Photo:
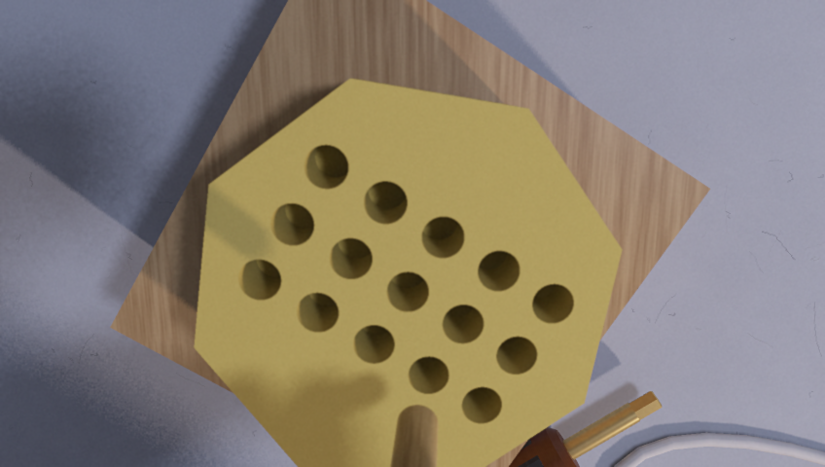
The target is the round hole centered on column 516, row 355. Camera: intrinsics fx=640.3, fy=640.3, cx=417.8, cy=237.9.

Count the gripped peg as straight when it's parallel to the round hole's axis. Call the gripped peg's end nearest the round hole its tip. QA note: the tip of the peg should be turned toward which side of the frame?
Left

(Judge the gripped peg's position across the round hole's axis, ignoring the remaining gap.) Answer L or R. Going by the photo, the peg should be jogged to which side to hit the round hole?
R
